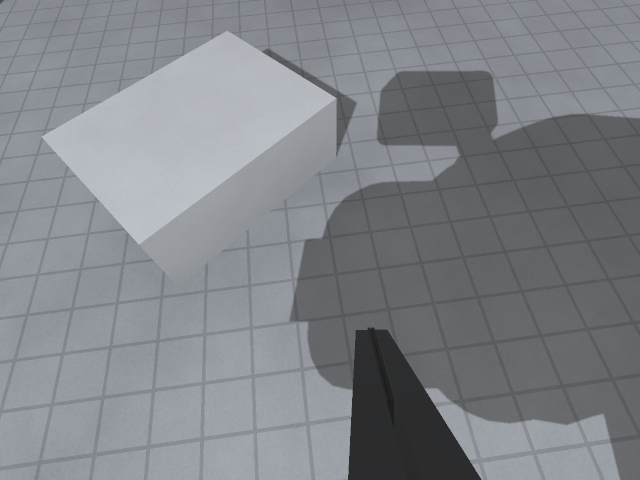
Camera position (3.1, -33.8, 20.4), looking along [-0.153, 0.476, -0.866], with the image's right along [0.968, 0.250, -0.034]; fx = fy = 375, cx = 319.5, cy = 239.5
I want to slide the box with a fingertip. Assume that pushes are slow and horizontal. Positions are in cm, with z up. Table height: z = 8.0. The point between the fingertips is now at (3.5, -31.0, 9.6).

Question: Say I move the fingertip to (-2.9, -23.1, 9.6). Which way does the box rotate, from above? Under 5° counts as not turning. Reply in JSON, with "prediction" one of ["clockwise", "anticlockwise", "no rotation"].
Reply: {"prediction": "anticlockwise"}

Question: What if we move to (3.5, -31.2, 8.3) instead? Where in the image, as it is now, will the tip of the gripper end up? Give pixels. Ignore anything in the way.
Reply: (365, 367)

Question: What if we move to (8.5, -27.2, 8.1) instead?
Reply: (529, 289)

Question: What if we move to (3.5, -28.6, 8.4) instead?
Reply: (380, 289)
